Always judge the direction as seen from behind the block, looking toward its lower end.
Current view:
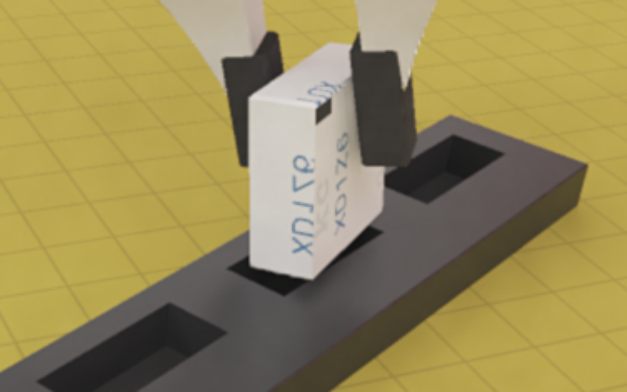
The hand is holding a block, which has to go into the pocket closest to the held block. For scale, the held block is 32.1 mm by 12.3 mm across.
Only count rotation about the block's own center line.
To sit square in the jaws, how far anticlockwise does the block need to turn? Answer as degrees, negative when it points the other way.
11
